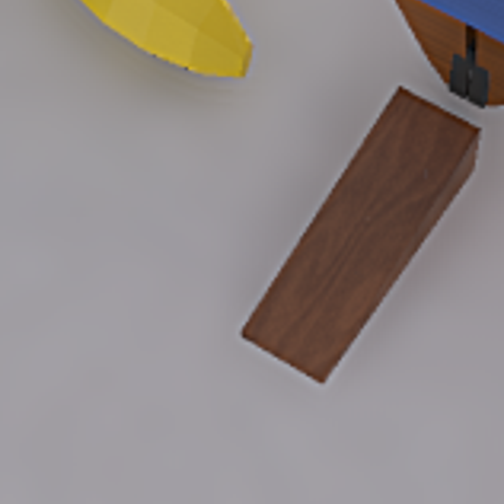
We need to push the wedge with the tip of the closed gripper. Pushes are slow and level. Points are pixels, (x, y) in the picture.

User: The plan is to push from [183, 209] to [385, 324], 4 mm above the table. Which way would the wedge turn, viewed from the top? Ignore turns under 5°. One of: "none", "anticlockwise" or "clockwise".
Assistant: anticlockwise

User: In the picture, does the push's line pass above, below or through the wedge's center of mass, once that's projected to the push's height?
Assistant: Below it

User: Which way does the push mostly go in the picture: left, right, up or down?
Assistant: right
